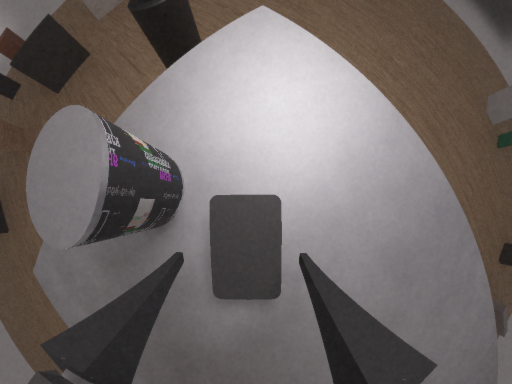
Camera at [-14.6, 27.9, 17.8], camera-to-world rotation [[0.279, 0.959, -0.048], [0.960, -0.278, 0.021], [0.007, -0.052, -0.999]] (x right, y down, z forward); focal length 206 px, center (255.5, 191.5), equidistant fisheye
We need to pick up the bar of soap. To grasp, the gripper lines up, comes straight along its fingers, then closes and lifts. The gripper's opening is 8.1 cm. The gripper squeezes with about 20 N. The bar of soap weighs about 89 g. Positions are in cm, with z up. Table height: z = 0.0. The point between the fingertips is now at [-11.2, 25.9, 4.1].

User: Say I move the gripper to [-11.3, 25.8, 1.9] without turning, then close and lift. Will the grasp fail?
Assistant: No

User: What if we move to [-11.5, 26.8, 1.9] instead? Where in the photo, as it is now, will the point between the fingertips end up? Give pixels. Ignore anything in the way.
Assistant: [252, 245]

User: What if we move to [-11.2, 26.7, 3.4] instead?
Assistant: [251, 253]

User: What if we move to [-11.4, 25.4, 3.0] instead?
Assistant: [235, 254]

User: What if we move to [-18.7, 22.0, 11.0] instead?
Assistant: [96, 146]

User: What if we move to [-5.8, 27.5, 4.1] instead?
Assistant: [283, 316]
